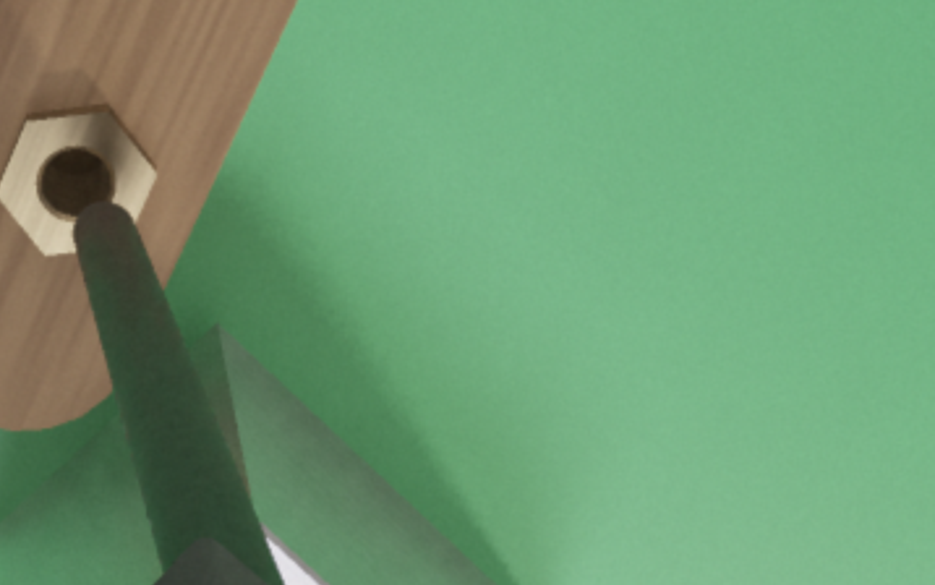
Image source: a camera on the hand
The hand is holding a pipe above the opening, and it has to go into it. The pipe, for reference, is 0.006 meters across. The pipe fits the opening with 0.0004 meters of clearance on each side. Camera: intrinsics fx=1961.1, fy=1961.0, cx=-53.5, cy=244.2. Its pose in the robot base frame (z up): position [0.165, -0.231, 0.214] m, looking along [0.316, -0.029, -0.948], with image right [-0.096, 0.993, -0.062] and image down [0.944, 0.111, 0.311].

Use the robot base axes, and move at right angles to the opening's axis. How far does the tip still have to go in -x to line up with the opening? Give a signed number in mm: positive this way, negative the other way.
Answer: 2
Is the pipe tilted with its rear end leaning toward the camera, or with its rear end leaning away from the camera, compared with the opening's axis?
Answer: Toward
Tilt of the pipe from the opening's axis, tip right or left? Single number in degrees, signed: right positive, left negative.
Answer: -4
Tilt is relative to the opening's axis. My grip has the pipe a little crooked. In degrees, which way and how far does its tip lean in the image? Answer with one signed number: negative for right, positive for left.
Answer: 4°
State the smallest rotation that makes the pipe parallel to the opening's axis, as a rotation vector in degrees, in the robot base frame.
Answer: [3, 5, 0]
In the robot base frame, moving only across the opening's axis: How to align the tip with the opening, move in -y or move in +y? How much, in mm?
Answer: -y, 3 mm
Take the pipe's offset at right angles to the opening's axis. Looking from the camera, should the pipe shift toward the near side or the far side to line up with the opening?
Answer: Near side
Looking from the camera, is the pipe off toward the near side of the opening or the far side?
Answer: Far side
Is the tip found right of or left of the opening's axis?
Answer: Right
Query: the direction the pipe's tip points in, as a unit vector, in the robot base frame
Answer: [0.09, -0.05, -0.99]
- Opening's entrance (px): (76, 184)
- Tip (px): (104, 232)
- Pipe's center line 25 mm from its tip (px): (128, 303)
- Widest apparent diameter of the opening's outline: 70 px
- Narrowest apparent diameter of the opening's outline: 67 px
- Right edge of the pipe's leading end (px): (136, 231)
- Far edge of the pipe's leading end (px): (105, 264)
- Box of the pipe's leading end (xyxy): [72, 201, 136, 264]
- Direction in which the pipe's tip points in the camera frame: [0.00, -0.23, 0.97]
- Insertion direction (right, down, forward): [0.06, -0.31, 0.95]
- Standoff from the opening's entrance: 8 mm
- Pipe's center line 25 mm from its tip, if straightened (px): (108, 326)
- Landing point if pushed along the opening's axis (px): (103, 206)
